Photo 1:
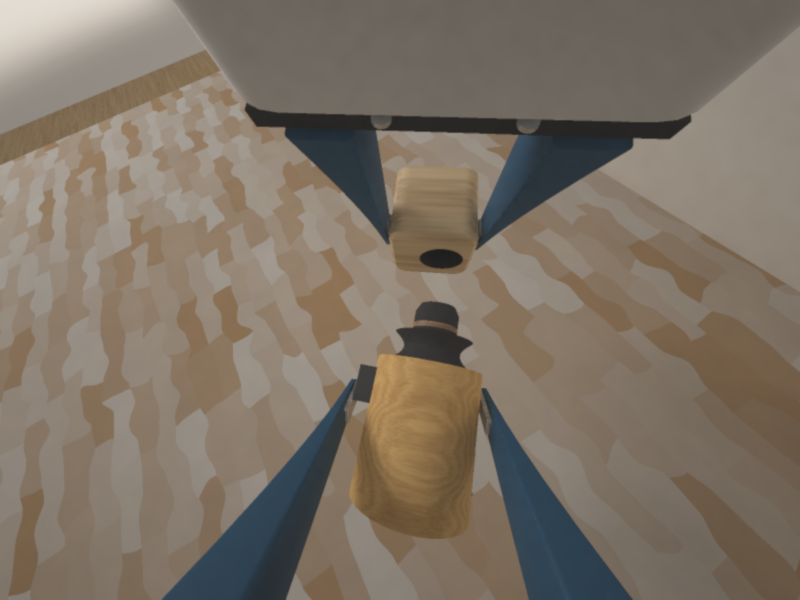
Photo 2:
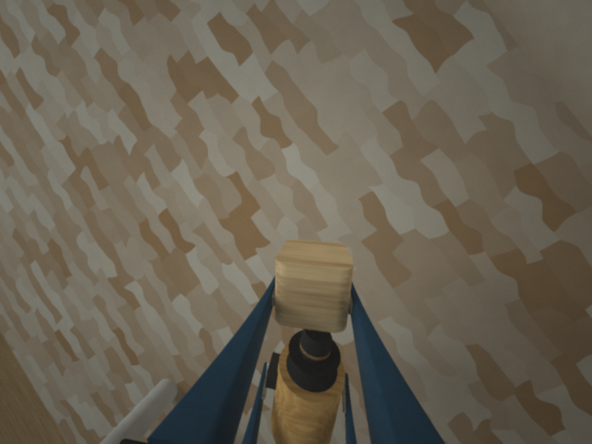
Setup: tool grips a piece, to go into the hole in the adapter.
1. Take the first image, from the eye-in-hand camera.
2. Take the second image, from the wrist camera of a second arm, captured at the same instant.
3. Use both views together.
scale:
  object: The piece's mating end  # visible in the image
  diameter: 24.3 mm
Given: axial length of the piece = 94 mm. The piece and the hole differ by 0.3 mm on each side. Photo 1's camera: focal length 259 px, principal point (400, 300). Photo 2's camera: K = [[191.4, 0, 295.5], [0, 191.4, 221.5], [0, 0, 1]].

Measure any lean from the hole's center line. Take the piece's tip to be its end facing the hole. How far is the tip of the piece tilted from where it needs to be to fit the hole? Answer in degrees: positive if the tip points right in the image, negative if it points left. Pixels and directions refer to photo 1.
+5°

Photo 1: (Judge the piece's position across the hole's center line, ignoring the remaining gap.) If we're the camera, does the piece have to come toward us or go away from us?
toward us
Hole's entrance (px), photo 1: (440, 259)
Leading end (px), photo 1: (438, 307)
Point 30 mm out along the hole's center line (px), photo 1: (437, 309)
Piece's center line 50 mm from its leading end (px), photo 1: (423, 400)
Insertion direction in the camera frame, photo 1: [0.10, -0.95, 0.30]
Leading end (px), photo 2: (317, 331)
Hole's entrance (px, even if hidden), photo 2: (319, 306)
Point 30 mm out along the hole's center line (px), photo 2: (316, 341)
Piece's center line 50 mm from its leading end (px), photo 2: (308, 381)
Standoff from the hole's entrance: 27 mm
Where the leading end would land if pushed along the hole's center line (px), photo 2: (320, 301)
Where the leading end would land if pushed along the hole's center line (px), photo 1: (440, 264)

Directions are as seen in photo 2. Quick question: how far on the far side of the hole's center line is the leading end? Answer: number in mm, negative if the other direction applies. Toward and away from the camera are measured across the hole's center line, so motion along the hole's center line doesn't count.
6

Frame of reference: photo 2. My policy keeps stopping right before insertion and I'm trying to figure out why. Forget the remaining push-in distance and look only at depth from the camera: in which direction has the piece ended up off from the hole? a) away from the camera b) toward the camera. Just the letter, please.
a
